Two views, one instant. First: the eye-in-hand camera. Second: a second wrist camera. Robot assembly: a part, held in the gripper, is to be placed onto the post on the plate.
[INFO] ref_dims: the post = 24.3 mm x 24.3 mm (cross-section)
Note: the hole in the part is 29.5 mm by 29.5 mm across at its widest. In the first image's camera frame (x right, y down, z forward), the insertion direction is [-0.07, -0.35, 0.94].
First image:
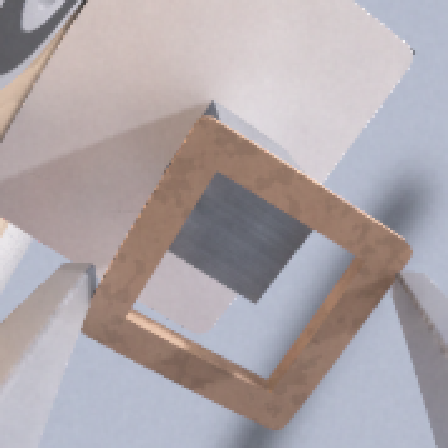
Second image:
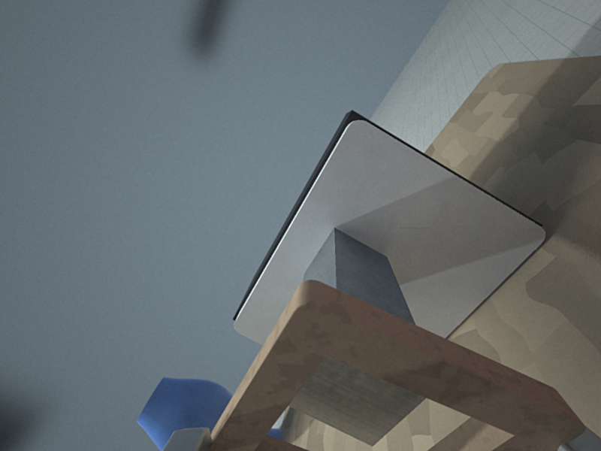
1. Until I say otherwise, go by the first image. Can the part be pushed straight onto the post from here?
No. Tilt the part's back end 3.6° away from the camera, pivoting on its leading end. Roll it 2.8° clockwise, as seen from its back end. Shift the part 2.0 mm right and 7.0 mm toward the camera. Then push it straight on.

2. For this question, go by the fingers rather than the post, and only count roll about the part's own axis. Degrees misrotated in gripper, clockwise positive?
+31.0°

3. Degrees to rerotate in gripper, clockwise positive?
-31.0°
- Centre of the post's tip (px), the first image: (241, 223)
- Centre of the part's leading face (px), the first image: (243, 280)
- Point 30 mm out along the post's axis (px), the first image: (258, 291)
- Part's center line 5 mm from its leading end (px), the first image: (245, 290)
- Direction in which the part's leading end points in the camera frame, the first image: [-0.07, -0.29, 0.96]
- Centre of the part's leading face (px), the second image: (362, 415)
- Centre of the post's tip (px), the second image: (356, 394)
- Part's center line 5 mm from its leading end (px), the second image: (366, 449)
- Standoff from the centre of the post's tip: 9.7 mm
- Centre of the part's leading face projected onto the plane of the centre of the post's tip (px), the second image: (357, 368)
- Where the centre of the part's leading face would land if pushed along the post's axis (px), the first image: (238, 259)
